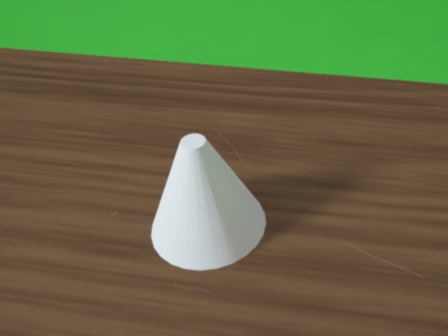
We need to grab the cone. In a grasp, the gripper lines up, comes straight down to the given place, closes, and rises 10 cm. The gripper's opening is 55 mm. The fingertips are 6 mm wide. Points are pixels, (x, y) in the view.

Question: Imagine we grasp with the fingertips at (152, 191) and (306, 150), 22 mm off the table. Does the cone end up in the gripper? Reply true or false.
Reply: true
